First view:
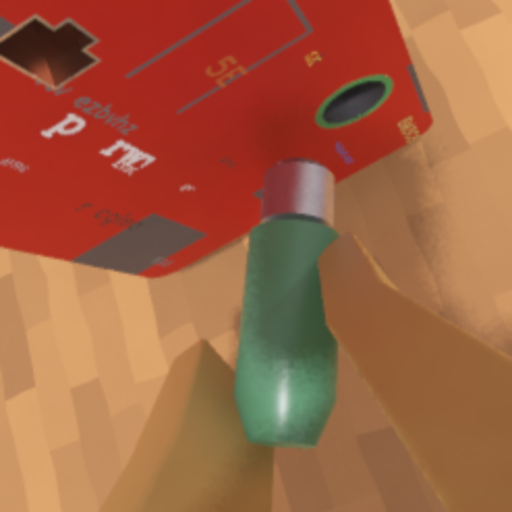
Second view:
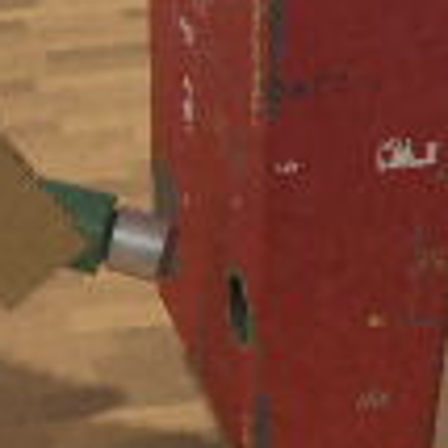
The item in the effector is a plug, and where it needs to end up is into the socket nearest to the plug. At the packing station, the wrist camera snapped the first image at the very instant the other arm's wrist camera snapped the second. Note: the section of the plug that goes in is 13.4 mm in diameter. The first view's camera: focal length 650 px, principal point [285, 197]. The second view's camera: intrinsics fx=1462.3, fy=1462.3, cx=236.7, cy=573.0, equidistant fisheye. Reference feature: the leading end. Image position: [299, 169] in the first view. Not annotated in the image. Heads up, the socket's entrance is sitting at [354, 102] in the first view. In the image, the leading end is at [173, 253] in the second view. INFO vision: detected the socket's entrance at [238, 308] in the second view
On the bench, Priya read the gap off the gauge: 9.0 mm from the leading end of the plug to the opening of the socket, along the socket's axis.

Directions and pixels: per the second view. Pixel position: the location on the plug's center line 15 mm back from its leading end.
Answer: [100, 234]
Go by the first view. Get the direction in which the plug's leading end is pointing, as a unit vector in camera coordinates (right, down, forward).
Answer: [0.07, -0.90, 0.42]
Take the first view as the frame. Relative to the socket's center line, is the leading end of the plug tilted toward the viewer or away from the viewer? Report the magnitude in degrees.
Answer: Away, 11°
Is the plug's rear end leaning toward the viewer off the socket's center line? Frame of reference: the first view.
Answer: Yes
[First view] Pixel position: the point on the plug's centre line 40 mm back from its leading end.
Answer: [285, 385]
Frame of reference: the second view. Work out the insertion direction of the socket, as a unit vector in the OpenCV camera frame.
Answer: [0.96, -0.19, 0.22]
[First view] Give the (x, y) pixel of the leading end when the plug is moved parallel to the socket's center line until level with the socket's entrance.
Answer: [281, 130]
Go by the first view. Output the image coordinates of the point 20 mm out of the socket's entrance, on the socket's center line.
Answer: [400, 187]
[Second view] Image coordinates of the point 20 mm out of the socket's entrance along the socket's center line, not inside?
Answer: [137, 324]
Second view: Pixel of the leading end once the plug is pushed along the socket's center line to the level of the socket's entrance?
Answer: [217, 246]
